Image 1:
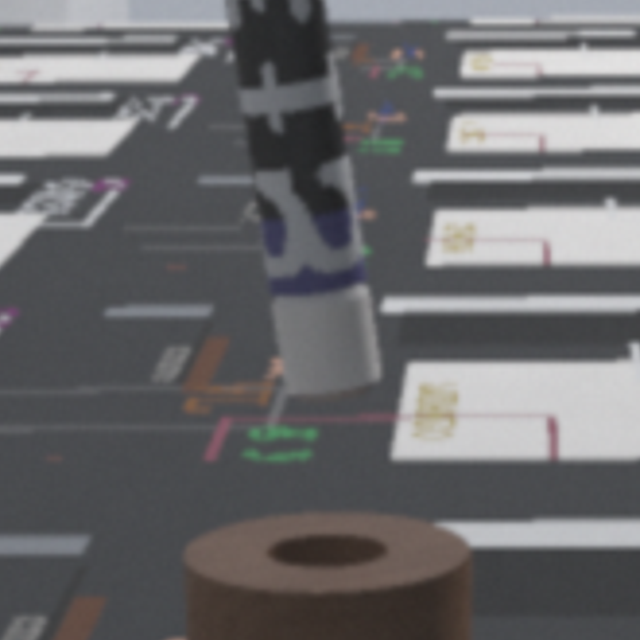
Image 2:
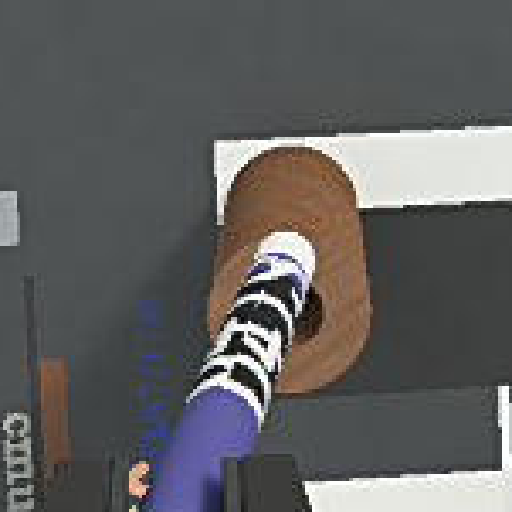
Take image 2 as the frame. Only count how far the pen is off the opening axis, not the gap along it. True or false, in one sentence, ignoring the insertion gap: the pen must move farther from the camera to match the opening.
True, it must move farther from the camera.
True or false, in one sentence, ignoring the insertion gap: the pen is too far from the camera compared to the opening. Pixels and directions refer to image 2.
False, it is not too far from the camera.
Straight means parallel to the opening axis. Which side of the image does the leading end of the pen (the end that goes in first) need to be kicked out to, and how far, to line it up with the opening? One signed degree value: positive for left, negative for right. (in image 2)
7.3°
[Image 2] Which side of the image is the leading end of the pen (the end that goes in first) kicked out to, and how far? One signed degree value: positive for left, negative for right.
-7.3°
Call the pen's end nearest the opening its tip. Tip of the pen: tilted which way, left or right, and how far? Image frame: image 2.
7.3° to the right
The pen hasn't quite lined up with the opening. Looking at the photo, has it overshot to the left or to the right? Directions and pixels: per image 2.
It has overshot to the left.
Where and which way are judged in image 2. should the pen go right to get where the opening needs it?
yes
